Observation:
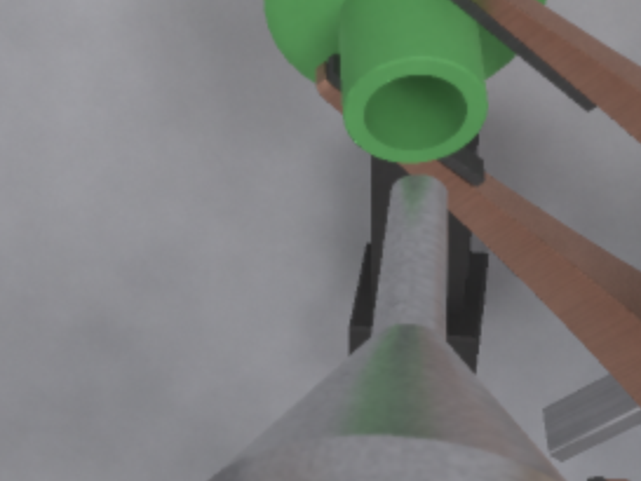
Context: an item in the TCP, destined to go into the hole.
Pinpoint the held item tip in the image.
(419, 193)
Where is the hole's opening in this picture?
(415, 113)
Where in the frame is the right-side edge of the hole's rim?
(467, 108)
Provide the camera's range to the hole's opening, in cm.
22.0 cm
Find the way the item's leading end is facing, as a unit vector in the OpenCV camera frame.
[0.10, -0.82, 0.56]
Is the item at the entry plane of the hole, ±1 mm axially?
no
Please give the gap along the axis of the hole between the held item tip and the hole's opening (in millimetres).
9.9
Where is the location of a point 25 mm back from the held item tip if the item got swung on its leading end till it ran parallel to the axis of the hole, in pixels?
(429, 317)
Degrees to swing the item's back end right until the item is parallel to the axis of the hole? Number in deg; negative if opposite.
7
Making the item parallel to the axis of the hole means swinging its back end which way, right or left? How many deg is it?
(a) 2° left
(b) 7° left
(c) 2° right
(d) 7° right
d
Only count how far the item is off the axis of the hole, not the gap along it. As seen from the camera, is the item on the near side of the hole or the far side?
far
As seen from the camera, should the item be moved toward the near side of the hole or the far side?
near
